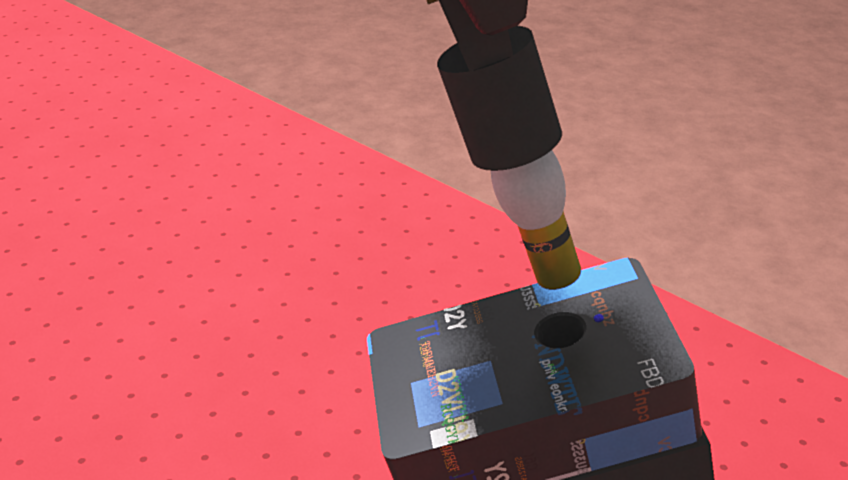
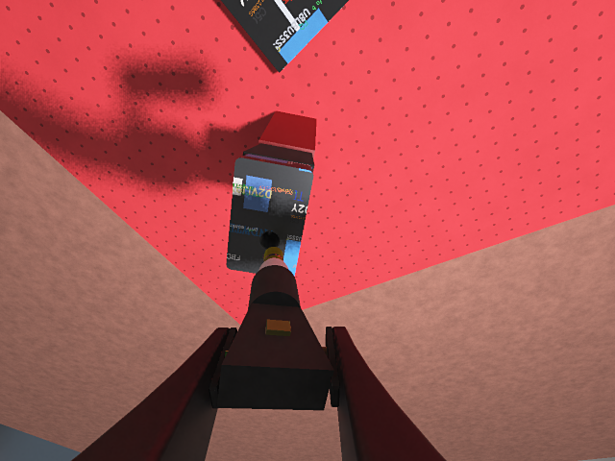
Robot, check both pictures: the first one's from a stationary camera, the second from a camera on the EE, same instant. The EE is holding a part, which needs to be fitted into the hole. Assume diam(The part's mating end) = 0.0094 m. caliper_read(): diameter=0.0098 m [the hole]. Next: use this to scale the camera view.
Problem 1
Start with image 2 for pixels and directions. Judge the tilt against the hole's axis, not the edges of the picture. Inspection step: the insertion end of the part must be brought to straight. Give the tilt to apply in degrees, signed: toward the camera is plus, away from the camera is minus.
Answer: 5°
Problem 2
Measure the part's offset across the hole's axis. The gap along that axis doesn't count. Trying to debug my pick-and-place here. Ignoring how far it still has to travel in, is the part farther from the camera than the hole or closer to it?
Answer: Farther
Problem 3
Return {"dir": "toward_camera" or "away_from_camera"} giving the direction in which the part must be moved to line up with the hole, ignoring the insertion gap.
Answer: {"dir": "toward_camera"}
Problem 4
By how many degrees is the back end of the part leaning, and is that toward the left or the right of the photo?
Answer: 5°, toward the right.
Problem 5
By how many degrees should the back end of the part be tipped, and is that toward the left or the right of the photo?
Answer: 5°, toward the left.
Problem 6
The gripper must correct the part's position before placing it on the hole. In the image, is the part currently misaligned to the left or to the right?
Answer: To the right
